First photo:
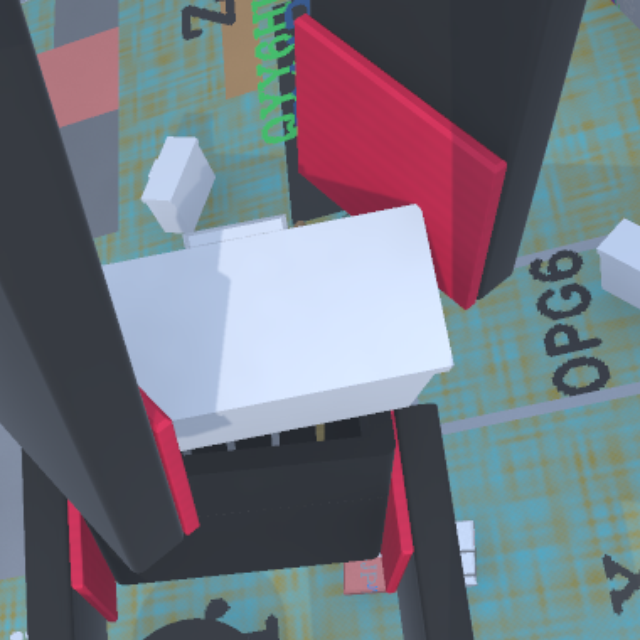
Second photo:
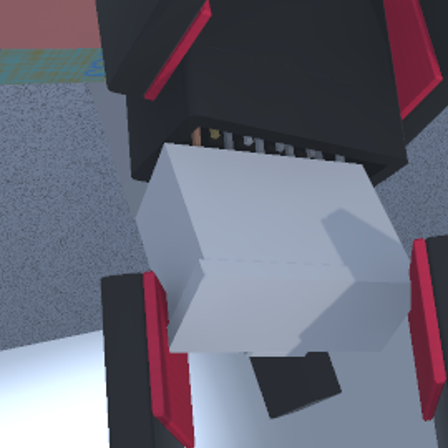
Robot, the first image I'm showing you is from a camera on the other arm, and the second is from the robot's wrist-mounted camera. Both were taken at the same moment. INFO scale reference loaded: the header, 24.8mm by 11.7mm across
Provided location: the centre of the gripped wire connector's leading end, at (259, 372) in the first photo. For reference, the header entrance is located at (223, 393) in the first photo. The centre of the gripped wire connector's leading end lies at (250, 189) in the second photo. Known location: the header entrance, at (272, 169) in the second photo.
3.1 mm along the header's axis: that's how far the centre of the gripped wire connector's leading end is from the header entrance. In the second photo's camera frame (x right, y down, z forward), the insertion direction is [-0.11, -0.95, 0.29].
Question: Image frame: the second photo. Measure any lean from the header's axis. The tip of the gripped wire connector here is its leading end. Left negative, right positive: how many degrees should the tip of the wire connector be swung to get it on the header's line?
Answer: 12.1°
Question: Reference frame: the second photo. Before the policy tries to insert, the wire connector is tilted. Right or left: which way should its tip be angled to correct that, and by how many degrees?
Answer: Right, 12.1 degrees
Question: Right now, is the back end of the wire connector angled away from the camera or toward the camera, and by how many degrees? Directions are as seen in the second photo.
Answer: Toward the camera, 18.1 degrees
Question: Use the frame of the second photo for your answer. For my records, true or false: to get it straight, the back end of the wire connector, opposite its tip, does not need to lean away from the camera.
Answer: False
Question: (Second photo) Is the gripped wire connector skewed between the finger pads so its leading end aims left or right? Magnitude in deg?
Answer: 12.9° left
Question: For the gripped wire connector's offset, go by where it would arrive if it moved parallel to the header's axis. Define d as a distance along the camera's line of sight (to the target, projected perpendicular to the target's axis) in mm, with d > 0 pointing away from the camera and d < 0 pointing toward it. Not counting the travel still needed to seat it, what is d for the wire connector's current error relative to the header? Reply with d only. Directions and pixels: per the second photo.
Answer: -2
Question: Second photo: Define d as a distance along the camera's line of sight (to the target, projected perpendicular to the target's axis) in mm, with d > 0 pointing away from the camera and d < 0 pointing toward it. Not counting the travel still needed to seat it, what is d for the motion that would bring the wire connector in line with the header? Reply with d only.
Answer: 2
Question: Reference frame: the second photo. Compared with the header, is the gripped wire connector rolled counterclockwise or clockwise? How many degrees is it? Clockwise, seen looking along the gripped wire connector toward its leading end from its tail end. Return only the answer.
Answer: 5.0° counterclockwise
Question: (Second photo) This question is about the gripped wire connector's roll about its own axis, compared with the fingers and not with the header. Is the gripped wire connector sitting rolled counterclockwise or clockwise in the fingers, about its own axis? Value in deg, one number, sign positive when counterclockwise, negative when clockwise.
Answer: -29.0
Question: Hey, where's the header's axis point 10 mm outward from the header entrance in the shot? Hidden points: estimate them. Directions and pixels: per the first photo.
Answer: (213, 327)
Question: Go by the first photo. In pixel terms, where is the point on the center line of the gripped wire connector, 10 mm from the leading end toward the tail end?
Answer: (256, 347)
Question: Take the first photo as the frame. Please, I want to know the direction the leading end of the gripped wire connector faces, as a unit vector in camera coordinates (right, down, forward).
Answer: [0.01, 0.06, 1.00]
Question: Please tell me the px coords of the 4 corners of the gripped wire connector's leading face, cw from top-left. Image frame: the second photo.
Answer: (163, 140), (361, 162), (323, 229), (134, 216)
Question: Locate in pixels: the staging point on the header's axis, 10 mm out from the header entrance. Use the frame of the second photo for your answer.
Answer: (281, 250)
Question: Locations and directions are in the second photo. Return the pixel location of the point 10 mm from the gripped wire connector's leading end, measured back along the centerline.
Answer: (276, 254)
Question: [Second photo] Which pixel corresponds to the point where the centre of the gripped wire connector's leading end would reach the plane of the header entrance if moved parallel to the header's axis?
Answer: (247, 164)
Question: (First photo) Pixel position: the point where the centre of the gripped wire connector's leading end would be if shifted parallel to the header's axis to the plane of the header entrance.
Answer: (261, 390)
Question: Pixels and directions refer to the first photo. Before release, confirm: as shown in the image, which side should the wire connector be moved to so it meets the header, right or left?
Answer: Left
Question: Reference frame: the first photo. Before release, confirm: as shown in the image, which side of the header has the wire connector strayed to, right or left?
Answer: Right
